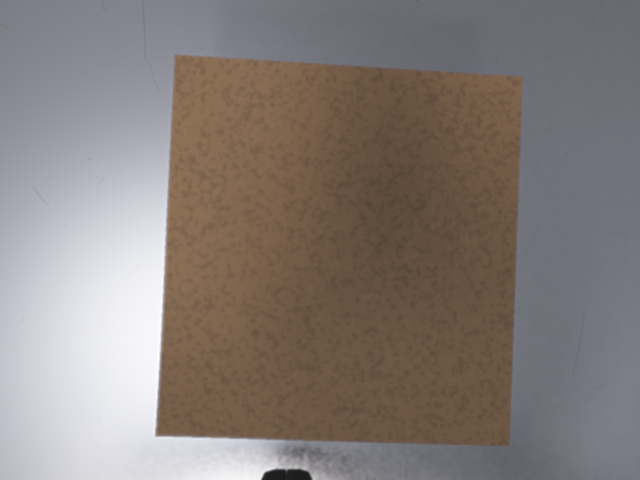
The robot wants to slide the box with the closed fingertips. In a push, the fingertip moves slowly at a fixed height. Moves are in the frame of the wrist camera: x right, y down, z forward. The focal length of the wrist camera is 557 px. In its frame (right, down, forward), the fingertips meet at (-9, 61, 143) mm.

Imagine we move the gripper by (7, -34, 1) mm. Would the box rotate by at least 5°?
No.

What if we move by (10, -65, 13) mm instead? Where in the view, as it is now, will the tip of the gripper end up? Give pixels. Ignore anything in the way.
(324, 223)

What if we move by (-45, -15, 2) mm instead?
(115, 416)
